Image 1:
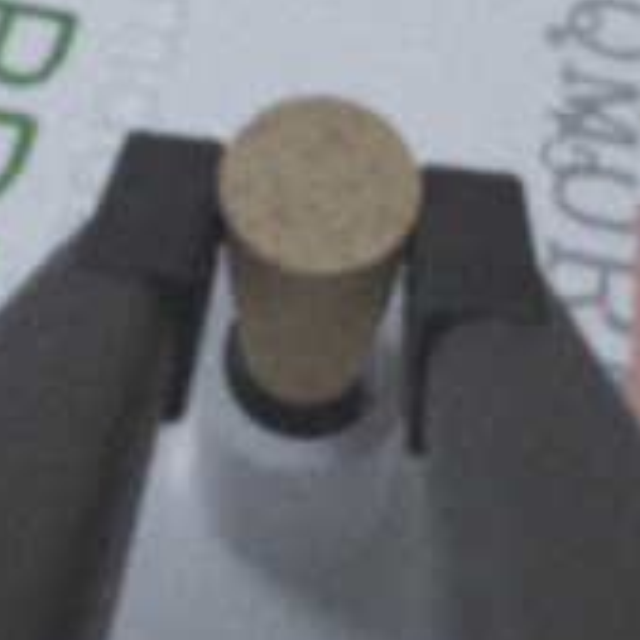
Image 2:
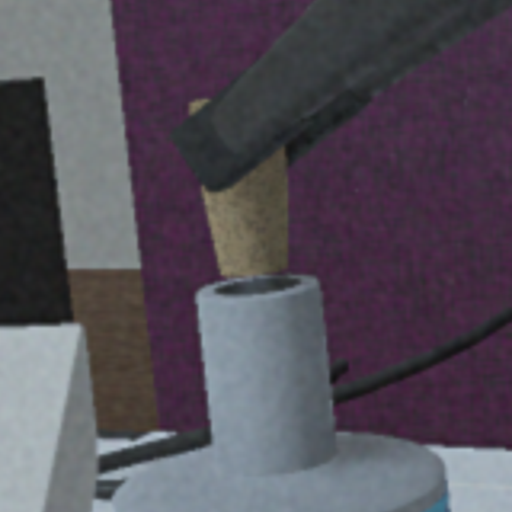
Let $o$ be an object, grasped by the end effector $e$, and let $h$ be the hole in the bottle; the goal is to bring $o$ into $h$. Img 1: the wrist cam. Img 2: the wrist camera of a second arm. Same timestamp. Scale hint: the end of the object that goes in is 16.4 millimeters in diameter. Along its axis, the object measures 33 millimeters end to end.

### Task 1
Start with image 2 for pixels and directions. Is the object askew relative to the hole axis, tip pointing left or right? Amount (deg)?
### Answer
0°
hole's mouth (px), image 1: [303, 357]
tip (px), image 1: [304, 341]
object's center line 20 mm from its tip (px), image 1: [313, 251]
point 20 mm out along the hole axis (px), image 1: [312, 271]
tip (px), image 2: [254, 269]
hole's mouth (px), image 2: [257, 286]
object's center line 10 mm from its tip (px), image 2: [248, 218]
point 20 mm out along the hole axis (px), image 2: [246, 183]
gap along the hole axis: 3.2 mm
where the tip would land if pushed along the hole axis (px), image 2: [256, 286]
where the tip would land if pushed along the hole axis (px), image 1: [303, 354]
